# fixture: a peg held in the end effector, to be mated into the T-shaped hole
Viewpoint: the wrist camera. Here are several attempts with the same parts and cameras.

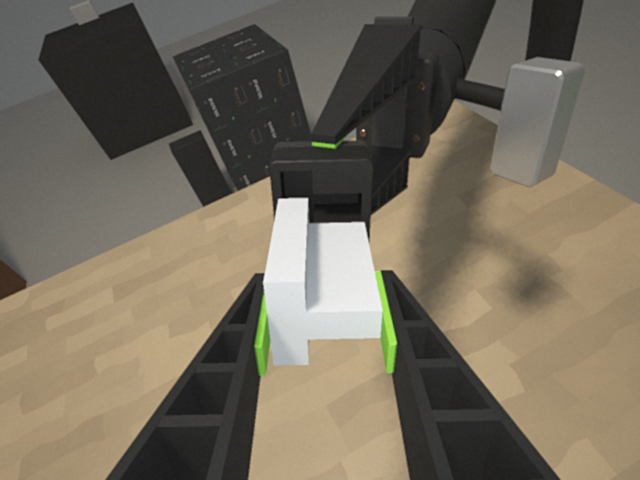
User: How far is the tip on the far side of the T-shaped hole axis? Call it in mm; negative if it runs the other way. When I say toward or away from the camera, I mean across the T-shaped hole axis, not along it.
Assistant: 0
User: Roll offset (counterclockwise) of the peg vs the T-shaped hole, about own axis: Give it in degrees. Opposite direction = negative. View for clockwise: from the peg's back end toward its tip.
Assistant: 0
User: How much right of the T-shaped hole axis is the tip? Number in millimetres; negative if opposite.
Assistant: 0
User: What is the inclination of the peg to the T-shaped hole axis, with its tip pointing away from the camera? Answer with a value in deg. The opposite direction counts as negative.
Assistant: 0
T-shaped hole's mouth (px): (322,207)
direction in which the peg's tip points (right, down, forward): [-0.01, -0.53, 0.85]

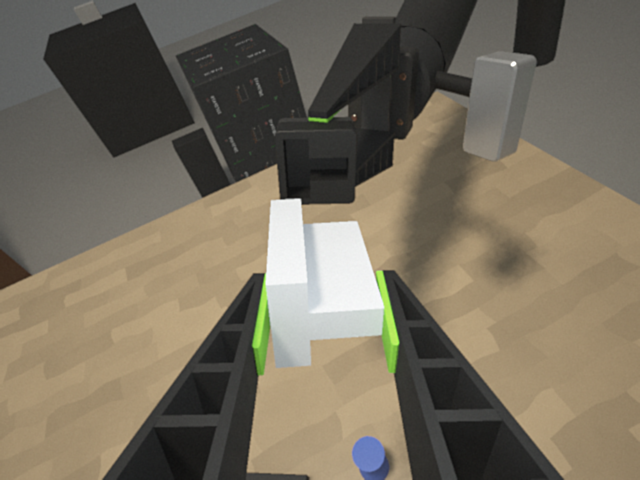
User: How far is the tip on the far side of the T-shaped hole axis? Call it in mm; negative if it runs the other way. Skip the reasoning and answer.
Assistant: -3
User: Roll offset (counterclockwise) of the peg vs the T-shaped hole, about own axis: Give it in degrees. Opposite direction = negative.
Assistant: 0
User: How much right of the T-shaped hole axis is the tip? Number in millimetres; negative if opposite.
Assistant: 0
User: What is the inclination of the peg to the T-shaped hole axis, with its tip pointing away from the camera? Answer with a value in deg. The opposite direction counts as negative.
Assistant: 0
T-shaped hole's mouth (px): (316,169)
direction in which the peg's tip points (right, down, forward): [-0.08, -0.53, 0.85]

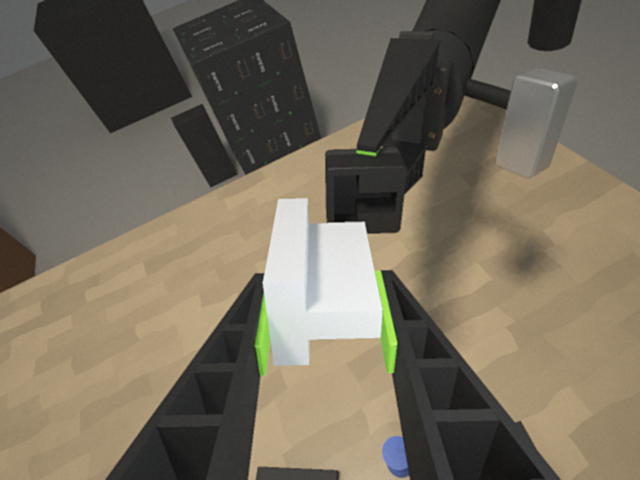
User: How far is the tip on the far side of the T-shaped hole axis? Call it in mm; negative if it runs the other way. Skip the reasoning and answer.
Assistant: -27
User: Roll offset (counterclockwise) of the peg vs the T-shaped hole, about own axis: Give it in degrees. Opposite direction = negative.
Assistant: 0
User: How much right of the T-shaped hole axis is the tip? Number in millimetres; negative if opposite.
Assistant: -20
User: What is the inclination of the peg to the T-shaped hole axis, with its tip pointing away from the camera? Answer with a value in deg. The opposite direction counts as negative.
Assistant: 4
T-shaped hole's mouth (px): (365,203)
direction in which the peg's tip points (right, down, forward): [-0.01, -0.53, 0.85]

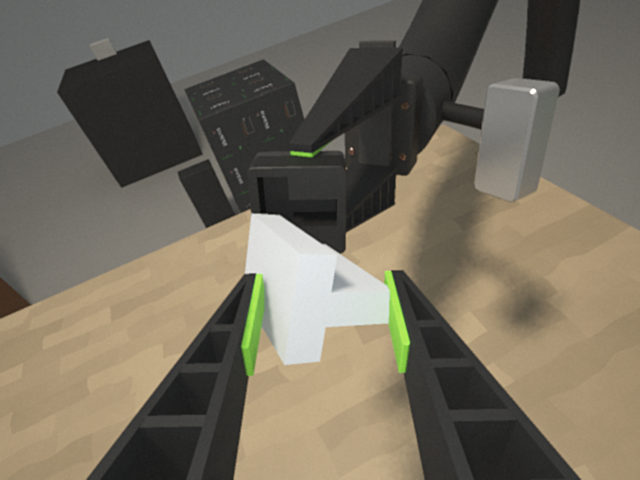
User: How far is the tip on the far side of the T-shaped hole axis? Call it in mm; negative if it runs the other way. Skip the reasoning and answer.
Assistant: 5
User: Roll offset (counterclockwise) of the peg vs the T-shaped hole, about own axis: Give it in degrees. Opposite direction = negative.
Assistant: -13
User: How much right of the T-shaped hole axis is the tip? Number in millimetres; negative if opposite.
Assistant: -2
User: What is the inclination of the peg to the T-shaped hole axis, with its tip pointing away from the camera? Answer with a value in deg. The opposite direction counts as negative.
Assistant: 15
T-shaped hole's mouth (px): (298,213)
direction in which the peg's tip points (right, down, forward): [-0.40, -0.27, 0.88]

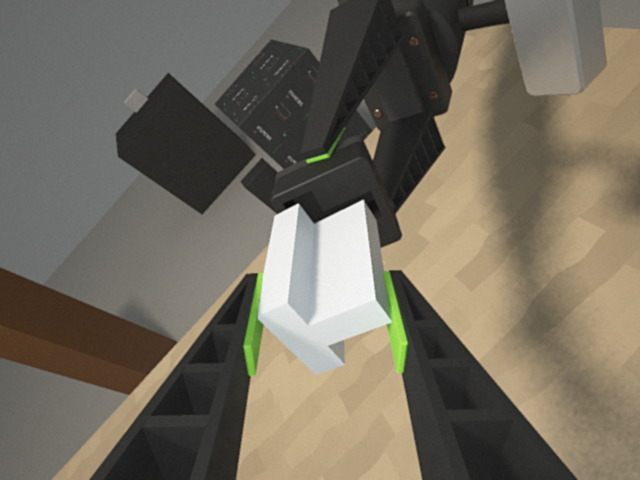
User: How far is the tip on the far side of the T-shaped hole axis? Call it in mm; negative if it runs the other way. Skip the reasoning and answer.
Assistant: -5
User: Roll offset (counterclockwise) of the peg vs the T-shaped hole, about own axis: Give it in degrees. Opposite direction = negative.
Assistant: 5
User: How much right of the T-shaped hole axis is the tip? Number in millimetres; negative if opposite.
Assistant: -2
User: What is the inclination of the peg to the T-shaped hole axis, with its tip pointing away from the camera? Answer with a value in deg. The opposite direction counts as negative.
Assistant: -4
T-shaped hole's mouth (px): (338,220)
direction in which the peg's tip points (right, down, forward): [0.02, -0.61, 0.79]

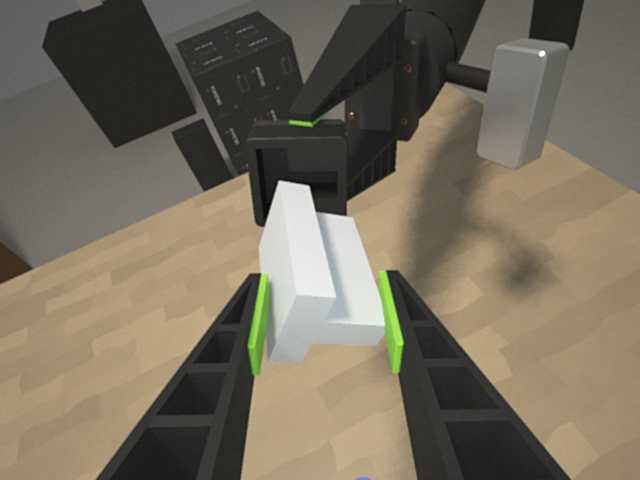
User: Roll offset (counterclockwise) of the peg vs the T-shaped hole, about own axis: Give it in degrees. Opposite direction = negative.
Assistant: -19
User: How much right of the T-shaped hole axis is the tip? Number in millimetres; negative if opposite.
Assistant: 6
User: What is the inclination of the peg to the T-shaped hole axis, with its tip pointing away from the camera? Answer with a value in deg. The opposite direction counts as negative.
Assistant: -9
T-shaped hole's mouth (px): (298,185)
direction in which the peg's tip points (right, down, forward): [-0.16, -0.68, 0.71]

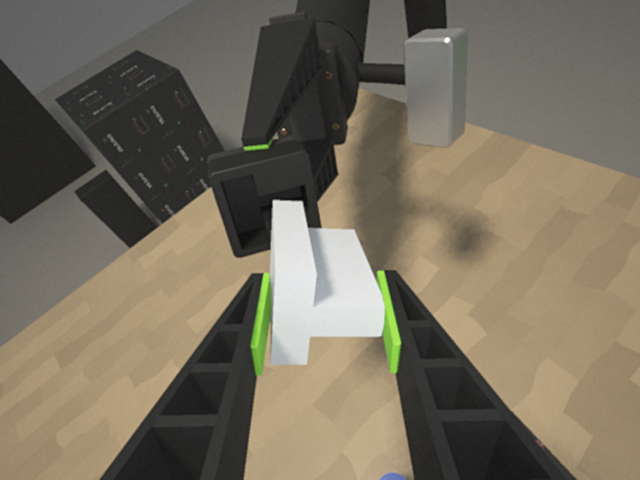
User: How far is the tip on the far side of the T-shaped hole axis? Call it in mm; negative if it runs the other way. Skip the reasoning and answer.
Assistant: 5
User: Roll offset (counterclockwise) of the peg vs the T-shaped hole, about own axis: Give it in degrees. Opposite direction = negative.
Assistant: -15
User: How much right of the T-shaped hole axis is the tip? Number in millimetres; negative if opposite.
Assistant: 10
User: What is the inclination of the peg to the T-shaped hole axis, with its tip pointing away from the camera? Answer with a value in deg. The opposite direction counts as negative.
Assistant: 5
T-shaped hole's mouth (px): (270,207)
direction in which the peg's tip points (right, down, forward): [-0.11, -0.47, 0.88]

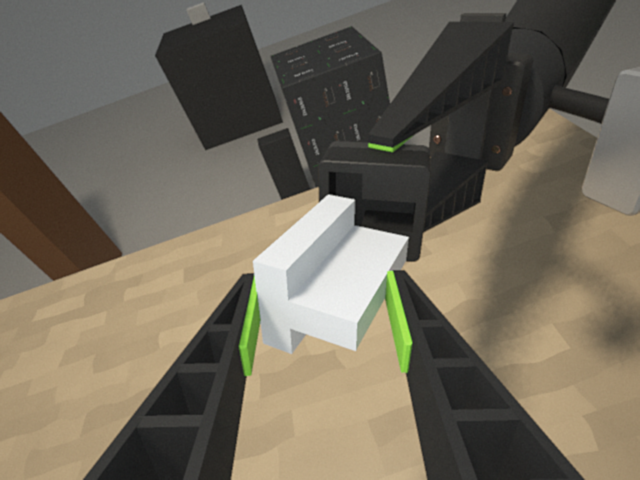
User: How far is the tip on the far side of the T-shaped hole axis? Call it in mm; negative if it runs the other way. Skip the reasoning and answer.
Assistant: 4
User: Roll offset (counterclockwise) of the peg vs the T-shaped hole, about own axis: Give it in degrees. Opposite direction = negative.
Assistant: 0
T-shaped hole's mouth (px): (370,214)
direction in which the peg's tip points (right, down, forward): [0.44, -0.46, 0.77]
